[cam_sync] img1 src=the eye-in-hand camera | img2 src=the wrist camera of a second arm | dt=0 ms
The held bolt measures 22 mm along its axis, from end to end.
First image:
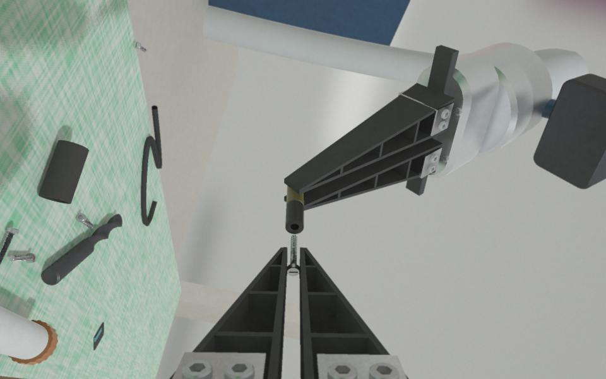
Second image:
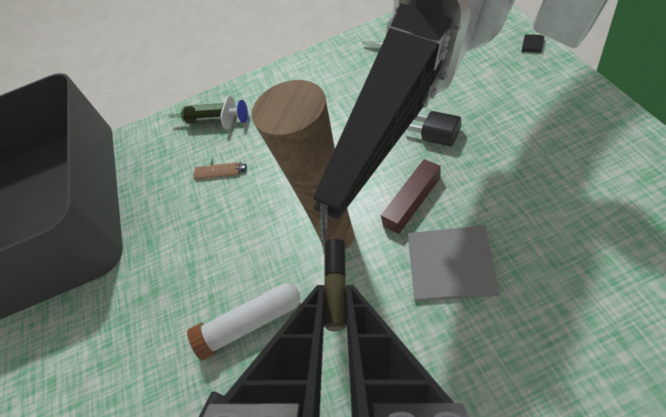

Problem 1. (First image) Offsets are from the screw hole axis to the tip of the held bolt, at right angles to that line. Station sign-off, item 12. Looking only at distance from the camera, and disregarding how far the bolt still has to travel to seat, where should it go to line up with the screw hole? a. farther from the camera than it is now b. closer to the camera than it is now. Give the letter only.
b

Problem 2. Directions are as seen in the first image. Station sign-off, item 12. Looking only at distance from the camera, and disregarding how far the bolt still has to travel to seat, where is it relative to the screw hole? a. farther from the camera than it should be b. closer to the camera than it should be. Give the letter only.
a
